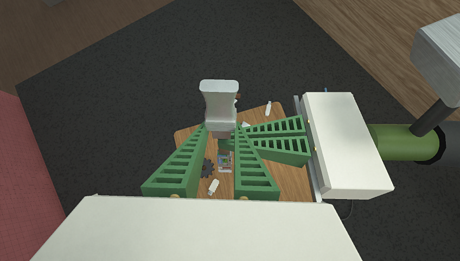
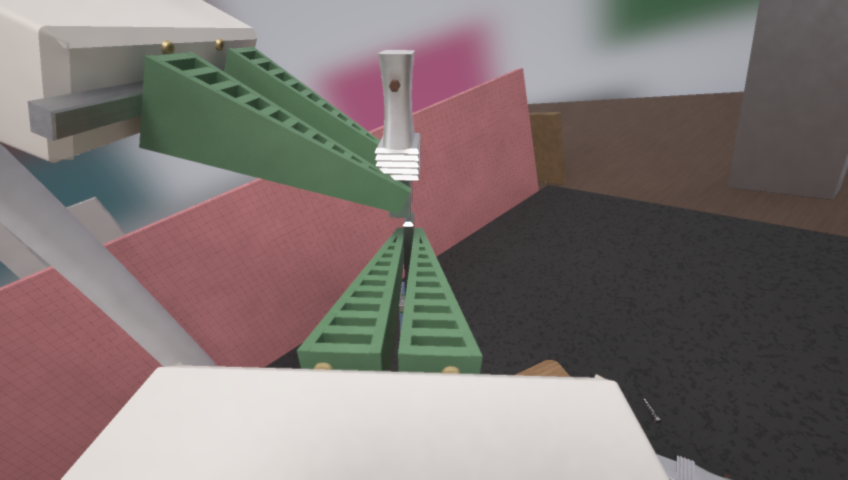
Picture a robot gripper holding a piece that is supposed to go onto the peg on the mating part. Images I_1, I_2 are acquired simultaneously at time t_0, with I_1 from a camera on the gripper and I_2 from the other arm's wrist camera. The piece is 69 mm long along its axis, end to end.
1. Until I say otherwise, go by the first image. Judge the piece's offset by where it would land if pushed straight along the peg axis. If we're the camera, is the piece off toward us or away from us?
toward us
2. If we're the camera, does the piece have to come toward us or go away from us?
away from us
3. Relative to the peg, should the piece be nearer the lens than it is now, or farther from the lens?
Farther
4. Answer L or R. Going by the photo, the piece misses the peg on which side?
L
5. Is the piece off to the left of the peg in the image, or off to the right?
It's off to the left.
